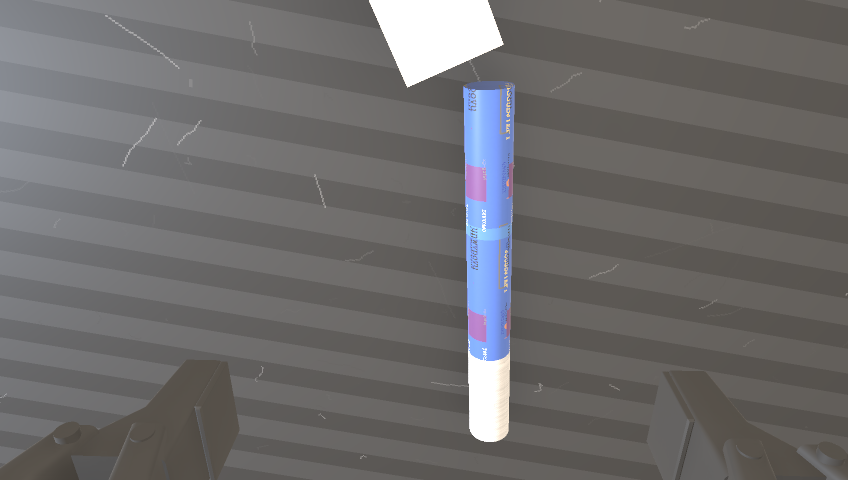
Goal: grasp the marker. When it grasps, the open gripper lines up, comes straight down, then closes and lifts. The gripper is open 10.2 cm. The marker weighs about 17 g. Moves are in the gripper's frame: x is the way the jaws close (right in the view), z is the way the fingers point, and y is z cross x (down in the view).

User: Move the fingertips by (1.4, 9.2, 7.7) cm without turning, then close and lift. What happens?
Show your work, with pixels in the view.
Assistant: Open fingertips: (355, 446) and (591, 452)
Their height above the table: 0.6 cm
Way in: clear.
Between the pads: nothing. They close 0.4 cm to the side of it.
Answer: The fingers miss it, and close on air.
